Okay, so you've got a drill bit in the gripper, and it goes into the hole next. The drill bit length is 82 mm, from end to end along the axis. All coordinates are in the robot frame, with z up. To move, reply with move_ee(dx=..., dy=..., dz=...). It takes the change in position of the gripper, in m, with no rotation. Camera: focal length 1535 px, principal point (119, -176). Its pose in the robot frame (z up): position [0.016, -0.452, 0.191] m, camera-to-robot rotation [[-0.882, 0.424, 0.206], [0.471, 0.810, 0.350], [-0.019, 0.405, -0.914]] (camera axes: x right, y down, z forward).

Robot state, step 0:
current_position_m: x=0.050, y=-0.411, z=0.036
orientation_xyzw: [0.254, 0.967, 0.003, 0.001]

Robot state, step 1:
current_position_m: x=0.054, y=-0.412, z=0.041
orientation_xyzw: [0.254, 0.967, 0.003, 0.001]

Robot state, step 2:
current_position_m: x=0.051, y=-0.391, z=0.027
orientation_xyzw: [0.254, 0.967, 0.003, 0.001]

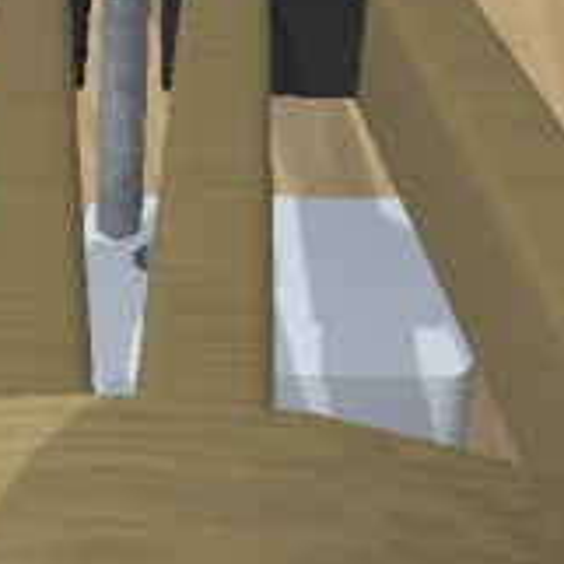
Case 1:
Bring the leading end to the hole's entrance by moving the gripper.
move_ee(dx=0.001, dy=0.012, dz=-0.008)
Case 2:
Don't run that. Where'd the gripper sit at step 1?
x=0.054, y=-0.412, z=0.041
